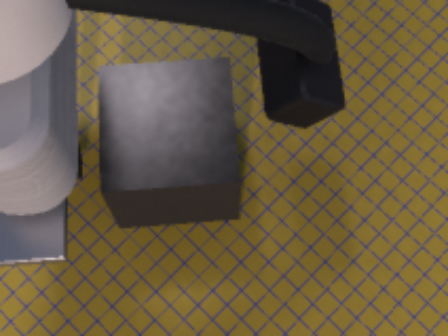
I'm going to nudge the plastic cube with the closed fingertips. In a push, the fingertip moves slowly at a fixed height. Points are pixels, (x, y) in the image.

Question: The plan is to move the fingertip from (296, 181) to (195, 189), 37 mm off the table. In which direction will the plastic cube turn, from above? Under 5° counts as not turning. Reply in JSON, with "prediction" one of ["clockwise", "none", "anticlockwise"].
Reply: {"prediction": "clockwise"}

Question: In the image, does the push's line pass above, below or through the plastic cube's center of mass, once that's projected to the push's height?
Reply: Below it

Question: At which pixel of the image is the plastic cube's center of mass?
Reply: (172, 146)

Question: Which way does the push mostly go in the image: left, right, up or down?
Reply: left
